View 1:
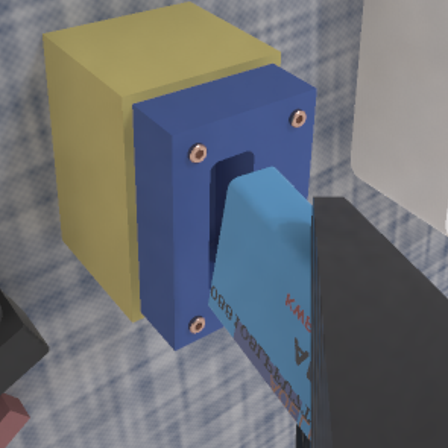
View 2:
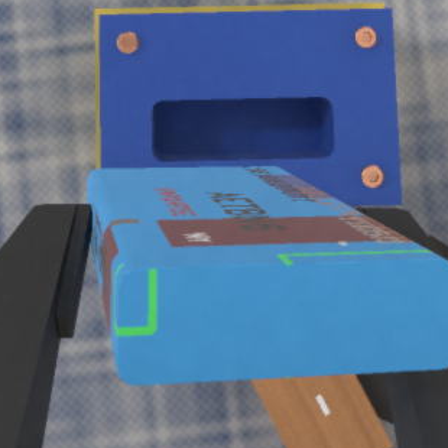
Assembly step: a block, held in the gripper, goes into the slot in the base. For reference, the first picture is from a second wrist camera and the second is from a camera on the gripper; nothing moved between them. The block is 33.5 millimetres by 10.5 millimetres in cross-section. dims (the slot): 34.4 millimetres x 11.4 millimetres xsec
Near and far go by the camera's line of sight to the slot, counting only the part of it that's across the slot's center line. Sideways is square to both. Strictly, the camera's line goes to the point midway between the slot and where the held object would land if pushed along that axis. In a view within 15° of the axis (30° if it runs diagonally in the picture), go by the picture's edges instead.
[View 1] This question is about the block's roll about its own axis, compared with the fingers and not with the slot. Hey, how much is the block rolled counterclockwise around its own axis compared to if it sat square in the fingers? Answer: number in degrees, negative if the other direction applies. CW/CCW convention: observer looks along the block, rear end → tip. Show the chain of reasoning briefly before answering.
Across its tip, its midline runs from (217, 248) to (263, 231)
Square in the fingers, that would run from (217, 248) to (263, 231)
So it's rolled about 0°
So: 0
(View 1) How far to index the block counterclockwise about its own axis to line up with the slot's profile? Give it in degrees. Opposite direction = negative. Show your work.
Across its tip, its midline runs from (217, 248) to (263, 231)
Matched to the slot, that would run from (217, 249) to (263, 231)
So it's rolled about 2° clockwise
So: 2
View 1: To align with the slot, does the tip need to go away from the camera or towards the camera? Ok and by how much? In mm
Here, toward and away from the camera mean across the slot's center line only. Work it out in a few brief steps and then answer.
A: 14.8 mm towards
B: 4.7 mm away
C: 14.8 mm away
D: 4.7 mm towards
Tip at (240, 239), slot at (230, 223)
Gap along the axis ≈ 17.0 mm
Pushed straight in, it lands at (191, 197)
Its miss has a component of 46.9 px towards the camera
Scale that way ≈ 3.16 px/mm
Offset = 46.9 / 3.16 = 14.8 mm
So: C
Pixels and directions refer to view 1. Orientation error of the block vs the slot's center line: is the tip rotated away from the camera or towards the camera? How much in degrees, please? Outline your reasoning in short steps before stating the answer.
Tip at (240, 239)
20 mm back along its center line: (303, 313)
If it were straight, that would be at (309, 299)
The difference has a component of 5.7 px away from the camera
At about 3.17 px/mm, that's 5.7 / 3.17 = 1.8 mm
Its rear end leans asin(1.8 / 20) = 5° that way, so its tip points towards the camera
So: Towards, 5°
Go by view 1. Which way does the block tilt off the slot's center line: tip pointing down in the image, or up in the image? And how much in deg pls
Up, 7°
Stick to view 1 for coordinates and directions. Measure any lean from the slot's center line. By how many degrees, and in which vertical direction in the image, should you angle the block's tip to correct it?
7° down
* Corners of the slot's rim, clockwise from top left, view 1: (210, 164), (254, 148), (249, 275), (208, 294)
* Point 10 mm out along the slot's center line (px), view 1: (258, 247)
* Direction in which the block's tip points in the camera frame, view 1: [-0.56, -0.53, 0.64]
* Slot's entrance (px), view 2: (242, 129)
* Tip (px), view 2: (187, 199)
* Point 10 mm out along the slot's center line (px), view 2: (247, 132)
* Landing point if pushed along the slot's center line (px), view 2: (186, 186)
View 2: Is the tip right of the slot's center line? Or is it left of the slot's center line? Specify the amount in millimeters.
Left, 10.6 mm
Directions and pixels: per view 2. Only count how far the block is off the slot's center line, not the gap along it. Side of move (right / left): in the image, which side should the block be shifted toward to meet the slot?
Right
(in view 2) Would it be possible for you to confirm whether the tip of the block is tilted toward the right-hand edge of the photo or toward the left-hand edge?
It is tilted toward the left-hand edge.
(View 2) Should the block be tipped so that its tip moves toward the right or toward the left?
Its tip should move toward the right.
